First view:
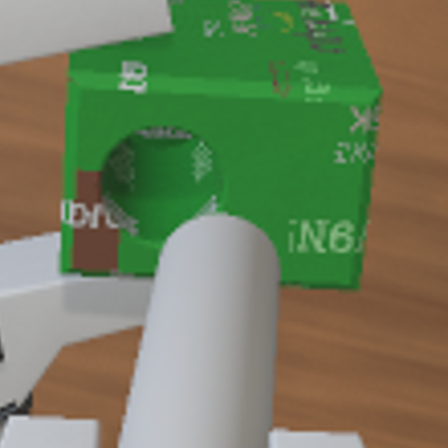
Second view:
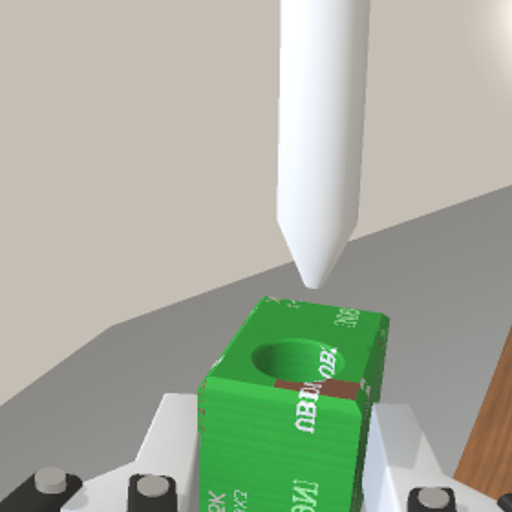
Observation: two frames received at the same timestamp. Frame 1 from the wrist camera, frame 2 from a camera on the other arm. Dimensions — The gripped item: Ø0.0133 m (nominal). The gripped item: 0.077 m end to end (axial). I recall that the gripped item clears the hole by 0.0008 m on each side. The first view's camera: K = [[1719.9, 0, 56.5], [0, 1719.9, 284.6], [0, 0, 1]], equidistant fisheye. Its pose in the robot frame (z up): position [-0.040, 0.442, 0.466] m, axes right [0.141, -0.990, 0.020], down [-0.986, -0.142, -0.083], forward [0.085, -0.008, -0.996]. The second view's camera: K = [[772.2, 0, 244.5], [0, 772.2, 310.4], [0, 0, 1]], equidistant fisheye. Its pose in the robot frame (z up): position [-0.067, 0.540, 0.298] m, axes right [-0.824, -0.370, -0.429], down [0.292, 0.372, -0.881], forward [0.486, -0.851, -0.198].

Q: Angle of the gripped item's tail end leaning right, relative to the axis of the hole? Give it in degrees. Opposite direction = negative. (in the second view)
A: -1

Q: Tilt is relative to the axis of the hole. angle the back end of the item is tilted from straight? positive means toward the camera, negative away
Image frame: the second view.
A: +5°

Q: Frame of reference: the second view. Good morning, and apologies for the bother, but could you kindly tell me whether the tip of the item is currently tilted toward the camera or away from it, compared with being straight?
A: Away
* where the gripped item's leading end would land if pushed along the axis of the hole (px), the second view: (309, 341)
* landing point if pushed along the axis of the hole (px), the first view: (221, 194)
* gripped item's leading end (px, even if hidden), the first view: (224, 229)
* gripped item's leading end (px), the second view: (314, 284)
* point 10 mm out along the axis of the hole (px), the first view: (162, 218)
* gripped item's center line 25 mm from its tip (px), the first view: (212, 321)
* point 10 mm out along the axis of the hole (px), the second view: (301, 304)
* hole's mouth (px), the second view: (298, 359)
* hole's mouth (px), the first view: (162, 187)
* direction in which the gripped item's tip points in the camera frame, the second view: [0.00, 0.87, 0.49]

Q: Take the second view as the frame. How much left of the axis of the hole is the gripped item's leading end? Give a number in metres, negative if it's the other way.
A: -0.0018

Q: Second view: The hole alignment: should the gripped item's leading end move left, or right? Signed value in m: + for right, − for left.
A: -0.0018
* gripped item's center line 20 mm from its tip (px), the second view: (319, 172)

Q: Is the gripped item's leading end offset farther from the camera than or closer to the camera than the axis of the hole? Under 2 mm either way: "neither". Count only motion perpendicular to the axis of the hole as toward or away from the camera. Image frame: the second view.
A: farther

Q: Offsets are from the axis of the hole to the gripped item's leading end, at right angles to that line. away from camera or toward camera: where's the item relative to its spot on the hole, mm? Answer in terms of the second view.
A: away from camera, 7.0 mm
